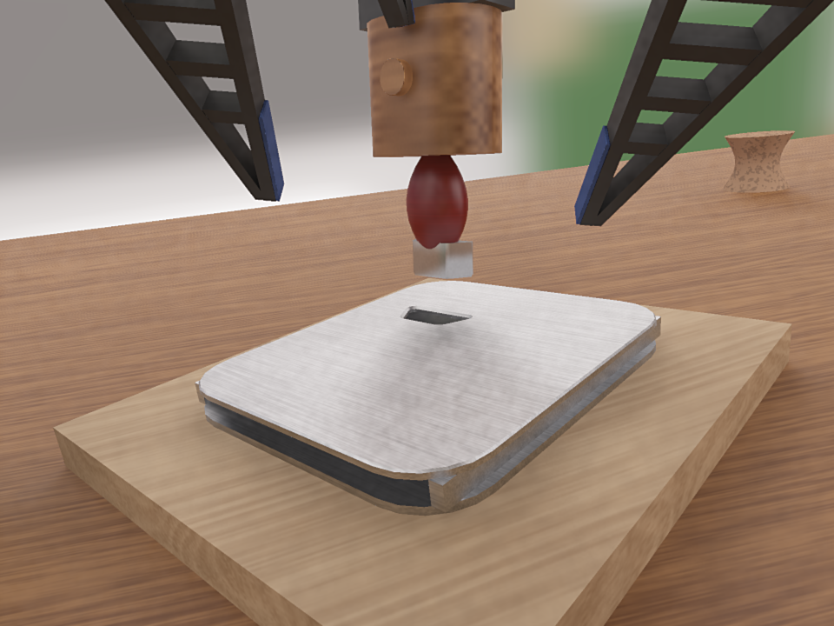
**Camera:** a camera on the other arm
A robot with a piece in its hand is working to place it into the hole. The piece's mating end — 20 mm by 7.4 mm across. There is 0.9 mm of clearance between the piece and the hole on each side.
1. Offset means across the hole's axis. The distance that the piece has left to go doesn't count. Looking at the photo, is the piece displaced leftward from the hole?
No

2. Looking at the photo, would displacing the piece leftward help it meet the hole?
Yes

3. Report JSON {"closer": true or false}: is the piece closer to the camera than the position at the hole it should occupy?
{"closer": false}

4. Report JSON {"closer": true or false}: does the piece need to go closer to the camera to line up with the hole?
{"closer": true}

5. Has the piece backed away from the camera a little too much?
Yes

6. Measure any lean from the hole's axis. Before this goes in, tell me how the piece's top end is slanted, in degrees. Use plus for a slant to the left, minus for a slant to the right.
-4°

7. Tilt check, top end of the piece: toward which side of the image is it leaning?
Right

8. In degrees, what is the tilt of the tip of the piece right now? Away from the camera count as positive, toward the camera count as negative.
-5°
